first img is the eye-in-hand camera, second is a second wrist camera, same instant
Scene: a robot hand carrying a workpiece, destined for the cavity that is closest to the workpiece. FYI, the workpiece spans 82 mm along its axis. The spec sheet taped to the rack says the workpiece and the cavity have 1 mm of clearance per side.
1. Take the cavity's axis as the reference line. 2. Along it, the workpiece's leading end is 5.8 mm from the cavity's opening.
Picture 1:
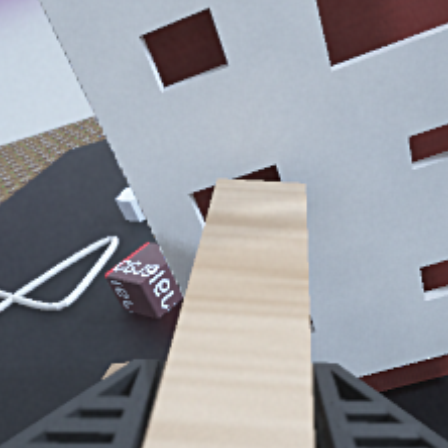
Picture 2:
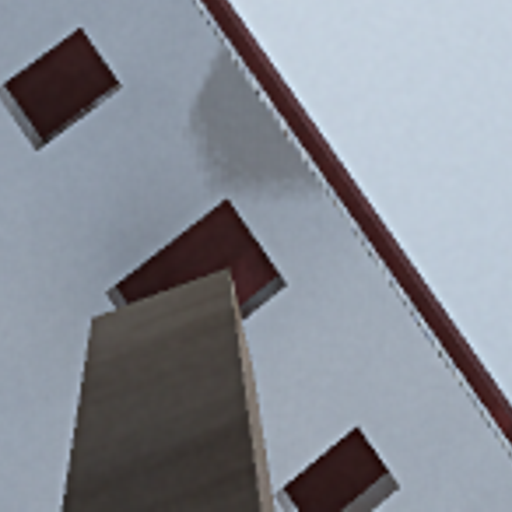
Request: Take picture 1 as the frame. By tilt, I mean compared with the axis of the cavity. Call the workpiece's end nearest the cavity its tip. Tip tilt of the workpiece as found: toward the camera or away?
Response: As found, the tip is tilted 2.7° toward the camera.
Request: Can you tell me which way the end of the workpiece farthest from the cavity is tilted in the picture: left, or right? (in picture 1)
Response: Left
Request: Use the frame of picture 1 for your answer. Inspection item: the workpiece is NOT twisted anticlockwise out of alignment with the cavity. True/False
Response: True
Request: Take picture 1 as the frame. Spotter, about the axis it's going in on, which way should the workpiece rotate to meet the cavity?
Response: Counterclockwise
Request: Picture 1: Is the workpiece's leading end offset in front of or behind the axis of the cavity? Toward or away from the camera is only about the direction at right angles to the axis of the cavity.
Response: In front
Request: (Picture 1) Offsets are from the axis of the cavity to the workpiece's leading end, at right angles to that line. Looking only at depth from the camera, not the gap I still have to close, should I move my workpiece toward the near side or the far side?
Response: Toward the far side.
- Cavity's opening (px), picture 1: (242, 209)
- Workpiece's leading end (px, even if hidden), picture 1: (260, 208)
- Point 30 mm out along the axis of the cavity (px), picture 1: (243, 269)
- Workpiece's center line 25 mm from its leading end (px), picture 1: (253, 264)
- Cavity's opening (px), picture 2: (197, 288)
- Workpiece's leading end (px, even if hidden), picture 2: (172, 340)
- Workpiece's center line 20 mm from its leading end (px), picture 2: (173, 427)
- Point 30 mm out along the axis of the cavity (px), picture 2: (188, 431)
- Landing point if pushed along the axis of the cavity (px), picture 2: (175, 316)
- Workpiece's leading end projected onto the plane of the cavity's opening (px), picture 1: (259, 198)
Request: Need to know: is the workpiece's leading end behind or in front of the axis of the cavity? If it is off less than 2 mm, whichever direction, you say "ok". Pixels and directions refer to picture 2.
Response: Behind
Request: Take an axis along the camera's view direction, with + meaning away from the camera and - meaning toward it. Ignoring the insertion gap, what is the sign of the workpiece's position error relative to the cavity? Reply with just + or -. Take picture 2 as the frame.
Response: +
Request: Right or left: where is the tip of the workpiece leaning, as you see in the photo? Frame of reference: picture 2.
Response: left
